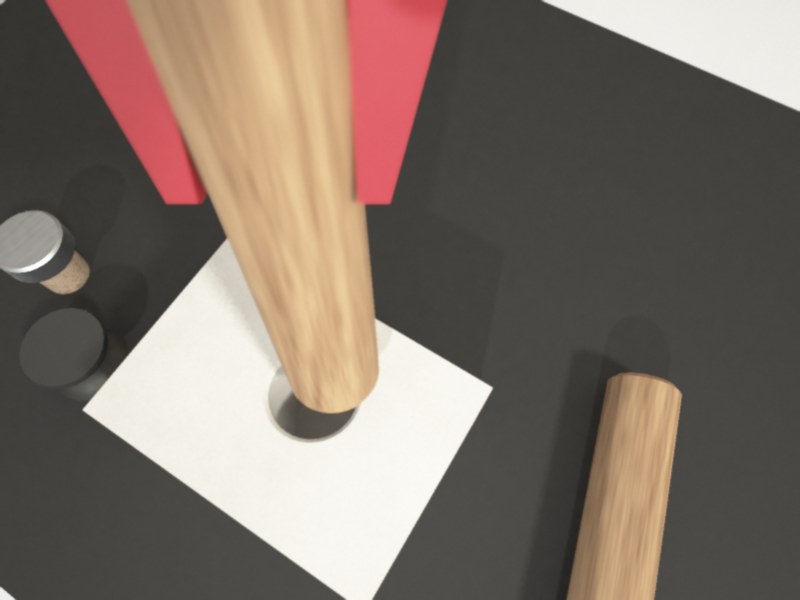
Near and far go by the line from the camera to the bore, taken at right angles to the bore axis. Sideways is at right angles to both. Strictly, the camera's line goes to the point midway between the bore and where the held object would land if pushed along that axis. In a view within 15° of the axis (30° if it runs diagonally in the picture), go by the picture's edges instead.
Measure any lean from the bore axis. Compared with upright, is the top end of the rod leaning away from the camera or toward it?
away

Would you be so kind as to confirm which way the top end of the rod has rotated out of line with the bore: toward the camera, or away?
Away

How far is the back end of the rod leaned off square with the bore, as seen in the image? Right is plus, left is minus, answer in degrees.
4°

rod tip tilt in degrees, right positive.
-4

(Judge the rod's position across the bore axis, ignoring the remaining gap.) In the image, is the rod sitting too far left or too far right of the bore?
Right
